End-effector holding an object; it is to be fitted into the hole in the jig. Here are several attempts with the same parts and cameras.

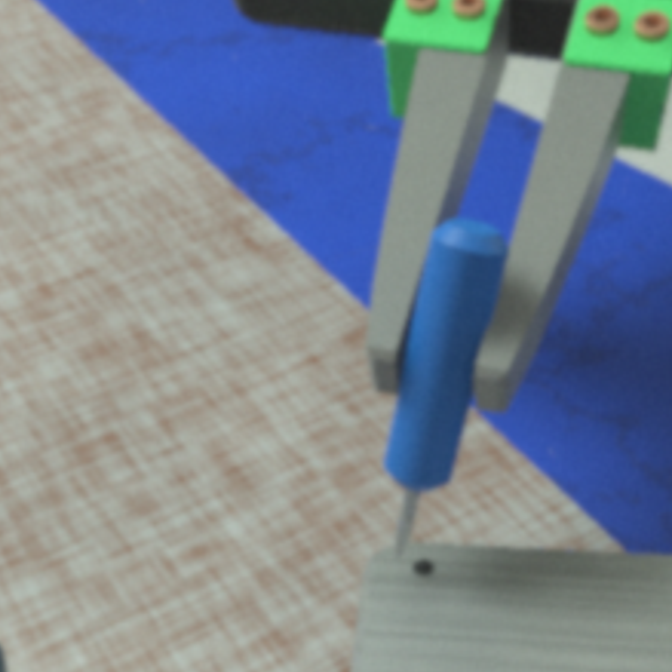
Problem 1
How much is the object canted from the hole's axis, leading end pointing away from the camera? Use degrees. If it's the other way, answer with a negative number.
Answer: -18

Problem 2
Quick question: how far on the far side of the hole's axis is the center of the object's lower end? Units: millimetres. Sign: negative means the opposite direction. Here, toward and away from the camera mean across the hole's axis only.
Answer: -2.0

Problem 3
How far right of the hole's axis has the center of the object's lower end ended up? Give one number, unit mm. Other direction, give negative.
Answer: -4.8

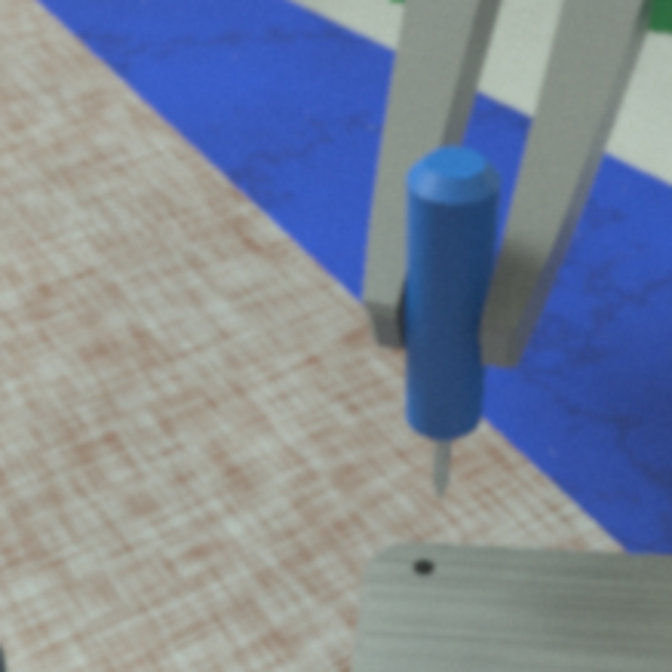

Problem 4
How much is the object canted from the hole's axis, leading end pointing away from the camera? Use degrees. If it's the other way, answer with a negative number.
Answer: 0

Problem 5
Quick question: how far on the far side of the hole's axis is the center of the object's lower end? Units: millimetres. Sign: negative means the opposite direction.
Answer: -1.6

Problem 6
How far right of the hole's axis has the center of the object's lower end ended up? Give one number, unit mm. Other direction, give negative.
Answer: +2.2

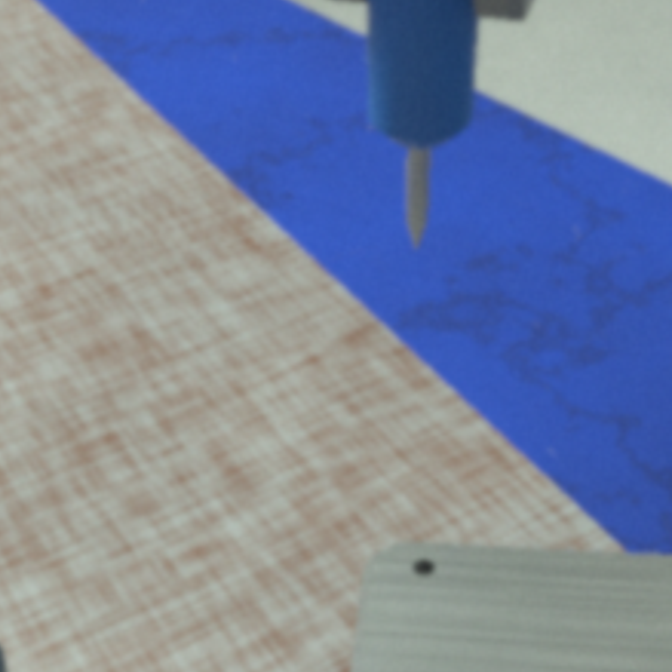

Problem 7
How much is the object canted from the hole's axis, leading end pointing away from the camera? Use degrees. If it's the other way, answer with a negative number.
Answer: +5

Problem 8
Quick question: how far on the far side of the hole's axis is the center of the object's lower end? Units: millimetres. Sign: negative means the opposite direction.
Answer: -6.4

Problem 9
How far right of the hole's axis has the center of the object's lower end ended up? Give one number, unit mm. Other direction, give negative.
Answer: -2.1

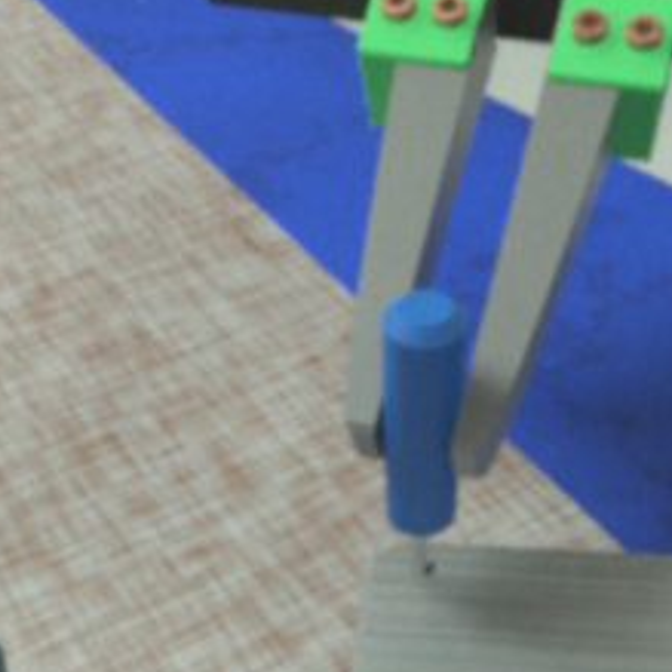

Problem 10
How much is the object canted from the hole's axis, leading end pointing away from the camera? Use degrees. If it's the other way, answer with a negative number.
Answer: +2

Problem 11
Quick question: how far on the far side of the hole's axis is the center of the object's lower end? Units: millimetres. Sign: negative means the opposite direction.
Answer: -3.4

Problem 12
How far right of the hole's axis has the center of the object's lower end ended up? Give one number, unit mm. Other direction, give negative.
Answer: -0.7

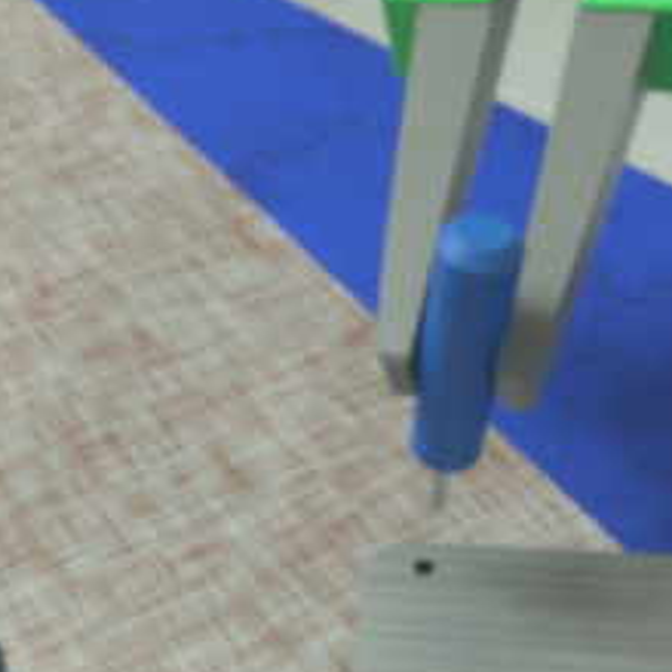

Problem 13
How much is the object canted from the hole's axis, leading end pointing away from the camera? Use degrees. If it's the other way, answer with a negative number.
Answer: +4

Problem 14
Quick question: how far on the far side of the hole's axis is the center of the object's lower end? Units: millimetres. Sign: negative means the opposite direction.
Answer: +2.7

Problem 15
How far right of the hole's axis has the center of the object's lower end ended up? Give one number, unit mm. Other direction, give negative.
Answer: +1.3

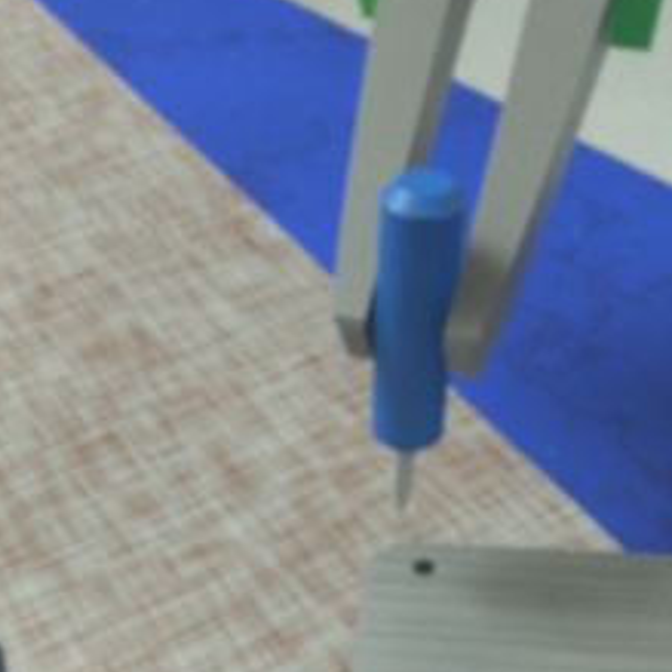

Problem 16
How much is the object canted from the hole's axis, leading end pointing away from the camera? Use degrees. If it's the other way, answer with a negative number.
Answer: -4

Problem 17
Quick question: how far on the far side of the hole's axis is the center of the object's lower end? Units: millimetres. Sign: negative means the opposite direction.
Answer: +1.1

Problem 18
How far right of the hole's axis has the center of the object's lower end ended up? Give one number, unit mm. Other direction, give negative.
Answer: -4.0

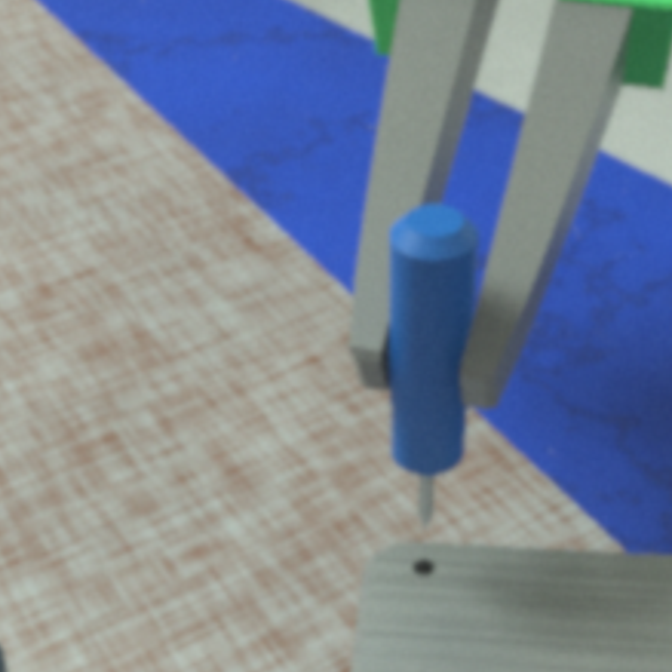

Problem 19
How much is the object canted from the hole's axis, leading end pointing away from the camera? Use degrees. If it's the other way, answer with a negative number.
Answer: 0

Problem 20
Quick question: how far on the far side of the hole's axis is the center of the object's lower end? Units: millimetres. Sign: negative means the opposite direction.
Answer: 0.0

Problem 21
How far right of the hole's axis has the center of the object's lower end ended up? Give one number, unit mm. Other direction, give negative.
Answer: 0.0
